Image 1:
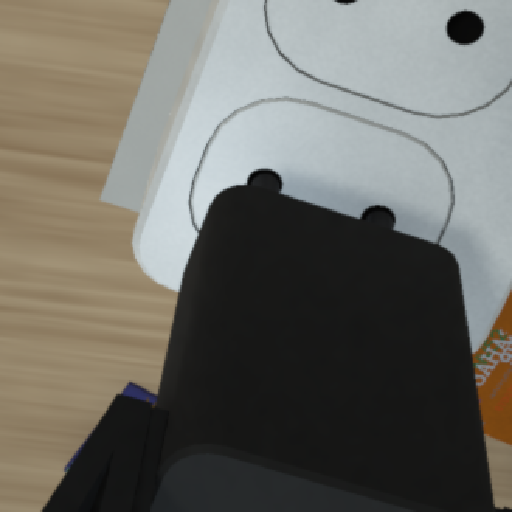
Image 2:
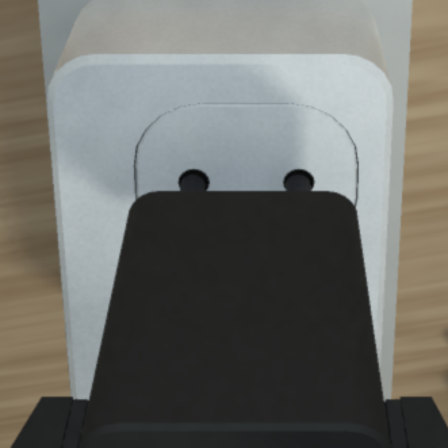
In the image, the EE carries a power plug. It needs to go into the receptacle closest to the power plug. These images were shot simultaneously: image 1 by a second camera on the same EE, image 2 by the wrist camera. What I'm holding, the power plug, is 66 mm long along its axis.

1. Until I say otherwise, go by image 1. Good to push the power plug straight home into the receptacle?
Yes. It's lined up and straight, so slide it straight in.
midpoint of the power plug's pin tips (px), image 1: (322, 202)
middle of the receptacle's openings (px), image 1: (321, 202)
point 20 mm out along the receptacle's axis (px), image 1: (318, 283)
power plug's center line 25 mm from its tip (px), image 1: (319, 307)
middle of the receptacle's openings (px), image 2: (246, 182)
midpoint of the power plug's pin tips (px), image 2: (245, 183)
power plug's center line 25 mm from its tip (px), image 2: (242, 274)
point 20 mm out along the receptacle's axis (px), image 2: (244, 253)
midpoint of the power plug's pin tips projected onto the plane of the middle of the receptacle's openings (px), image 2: (245, 182)
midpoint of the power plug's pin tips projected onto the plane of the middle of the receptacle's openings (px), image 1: (322, 201)
